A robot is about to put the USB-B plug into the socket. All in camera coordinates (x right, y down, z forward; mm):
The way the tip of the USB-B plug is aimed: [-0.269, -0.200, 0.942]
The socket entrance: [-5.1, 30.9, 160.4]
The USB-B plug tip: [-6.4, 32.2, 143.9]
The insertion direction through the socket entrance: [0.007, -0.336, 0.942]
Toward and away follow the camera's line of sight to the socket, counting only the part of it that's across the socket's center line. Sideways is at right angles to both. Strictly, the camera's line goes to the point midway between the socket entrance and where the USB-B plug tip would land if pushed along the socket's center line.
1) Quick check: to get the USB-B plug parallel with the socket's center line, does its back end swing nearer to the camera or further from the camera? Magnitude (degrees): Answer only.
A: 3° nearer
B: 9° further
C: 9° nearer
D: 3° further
B
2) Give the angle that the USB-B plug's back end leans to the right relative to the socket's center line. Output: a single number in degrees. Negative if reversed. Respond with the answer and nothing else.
15
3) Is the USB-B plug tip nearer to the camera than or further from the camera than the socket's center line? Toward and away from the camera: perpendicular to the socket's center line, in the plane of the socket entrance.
Nearer
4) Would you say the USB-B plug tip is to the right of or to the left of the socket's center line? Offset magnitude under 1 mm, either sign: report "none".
Left
